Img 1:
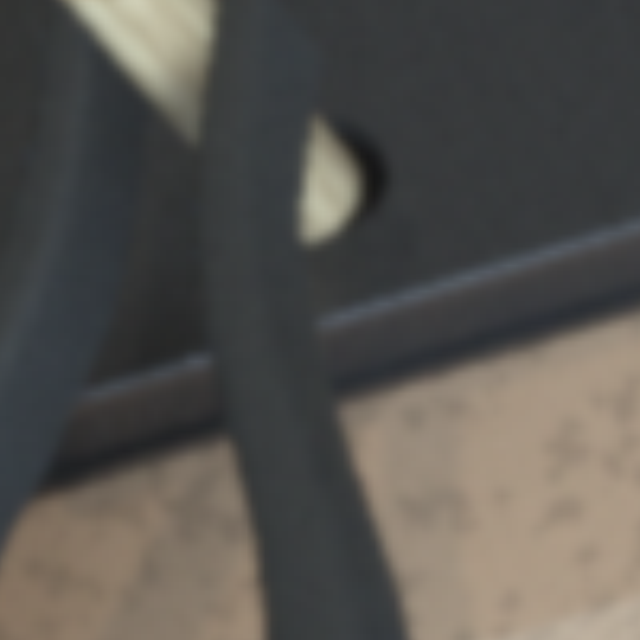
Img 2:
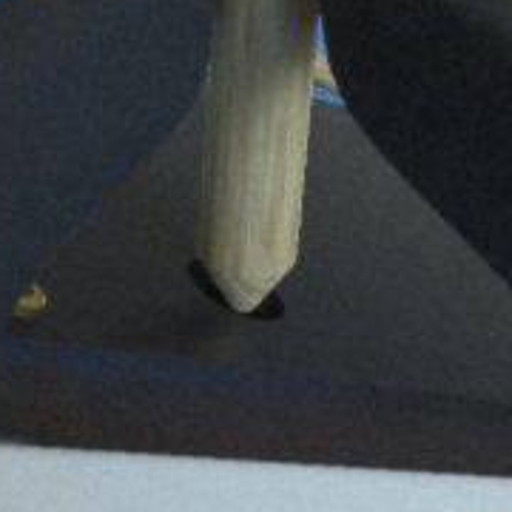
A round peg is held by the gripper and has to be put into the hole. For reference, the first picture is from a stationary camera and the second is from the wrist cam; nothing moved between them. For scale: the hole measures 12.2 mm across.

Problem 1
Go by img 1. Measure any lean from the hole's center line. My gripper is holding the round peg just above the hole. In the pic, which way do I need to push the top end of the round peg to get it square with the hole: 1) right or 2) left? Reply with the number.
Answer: 1
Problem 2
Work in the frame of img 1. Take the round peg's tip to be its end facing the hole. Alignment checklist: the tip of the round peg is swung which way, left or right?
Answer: right
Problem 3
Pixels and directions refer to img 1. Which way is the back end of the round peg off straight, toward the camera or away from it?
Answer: Toward the camera, by 5°.
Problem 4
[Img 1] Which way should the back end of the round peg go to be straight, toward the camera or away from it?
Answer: Away from the camera, by 5°.
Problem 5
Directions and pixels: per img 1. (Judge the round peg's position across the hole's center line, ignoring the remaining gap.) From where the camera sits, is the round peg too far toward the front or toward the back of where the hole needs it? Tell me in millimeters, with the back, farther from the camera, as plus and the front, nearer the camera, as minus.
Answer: -4.9 mm
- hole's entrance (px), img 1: (327, 172)
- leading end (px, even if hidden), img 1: (325, 215)
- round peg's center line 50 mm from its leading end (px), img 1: (152, 8)
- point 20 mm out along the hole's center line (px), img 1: (339, 80)
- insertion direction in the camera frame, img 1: [0.03, 0.54, 0.84]
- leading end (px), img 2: (242, 304)
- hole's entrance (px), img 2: (236, 288)
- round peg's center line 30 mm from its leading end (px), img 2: (262, 50)
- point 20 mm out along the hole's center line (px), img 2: (313, 137)
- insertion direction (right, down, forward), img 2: [-0.42, 0.88, 0.24]
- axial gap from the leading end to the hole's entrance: 0.7 mm
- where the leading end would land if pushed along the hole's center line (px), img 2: (239, 309)
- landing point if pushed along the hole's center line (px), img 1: (324, 218)
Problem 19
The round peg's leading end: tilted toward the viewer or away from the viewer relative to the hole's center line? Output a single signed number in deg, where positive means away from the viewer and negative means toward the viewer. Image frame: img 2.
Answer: 10
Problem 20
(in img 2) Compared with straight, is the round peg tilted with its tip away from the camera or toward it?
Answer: It's tilted with its tip away from the camera.
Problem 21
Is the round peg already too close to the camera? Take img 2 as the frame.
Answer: Yes
